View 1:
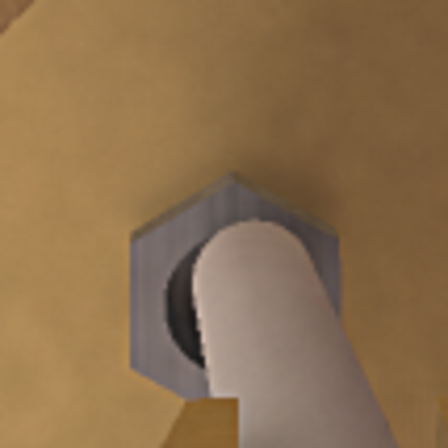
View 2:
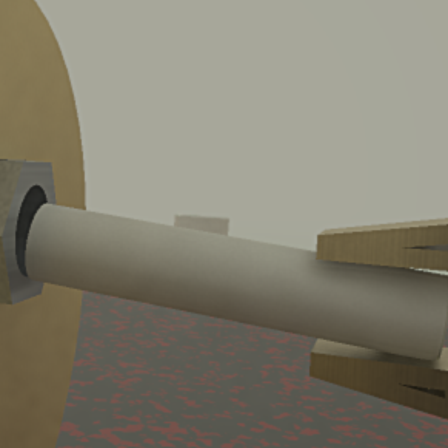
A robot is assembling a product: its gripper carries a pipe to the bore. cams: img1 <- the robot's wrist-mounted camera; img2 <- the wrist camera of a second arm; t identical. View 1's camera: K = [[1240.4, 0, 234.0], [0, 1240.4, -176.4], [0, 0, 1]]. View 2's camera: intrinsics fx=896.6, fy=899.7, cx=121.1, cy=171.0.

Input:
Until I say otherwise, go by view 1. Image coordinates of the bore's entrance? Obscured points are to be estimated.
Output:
(235, 304)
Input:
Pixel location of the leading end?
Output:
(253, 281)
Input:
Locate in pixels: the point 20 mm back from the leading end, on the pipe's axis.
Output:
(273, 343)
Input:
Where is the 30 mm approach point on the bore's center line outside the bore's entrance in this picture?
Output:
(241, 407)
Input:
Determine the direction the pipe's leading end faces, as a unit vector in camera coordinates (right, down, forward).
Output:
[-0.09, 0.02, 1.00]
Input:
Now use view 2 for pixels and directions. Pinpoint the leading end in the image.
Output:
(40, 241)
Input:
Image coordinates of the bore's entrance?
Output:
(32, 230)
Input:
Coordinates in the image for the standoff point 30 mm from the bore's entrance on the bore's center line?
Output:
(180, 246)
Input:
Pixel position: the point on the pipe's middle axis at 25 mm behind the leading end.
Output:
(159, 264)
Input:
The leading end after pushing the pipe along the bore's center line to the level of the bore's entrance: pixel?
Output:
(37, 241)
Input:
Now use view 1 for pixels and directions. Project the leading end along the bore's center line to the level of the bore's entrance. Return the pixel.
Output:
(253, 279)
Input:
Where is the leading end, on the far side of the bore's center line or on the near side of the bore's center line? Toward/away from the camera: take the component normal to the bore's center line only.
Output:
near side
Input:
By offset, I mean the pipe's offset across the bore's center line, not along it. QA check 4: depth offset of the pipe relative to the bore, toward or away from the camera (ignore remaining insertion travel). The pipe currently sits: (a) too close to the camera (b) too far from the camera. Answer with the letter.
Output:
a
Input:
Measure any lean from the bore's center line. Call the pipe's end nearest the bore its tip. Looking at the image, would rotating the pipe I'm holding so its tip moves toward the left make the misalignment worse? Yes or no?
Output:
Yes
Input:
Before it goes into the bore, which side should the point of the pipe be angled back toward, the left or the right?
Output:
It should be angled back toward the right.
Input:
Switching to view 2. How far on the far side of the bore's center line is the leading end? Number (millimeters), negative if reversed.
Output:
3.4
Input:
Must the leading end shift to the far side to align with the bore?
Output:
no
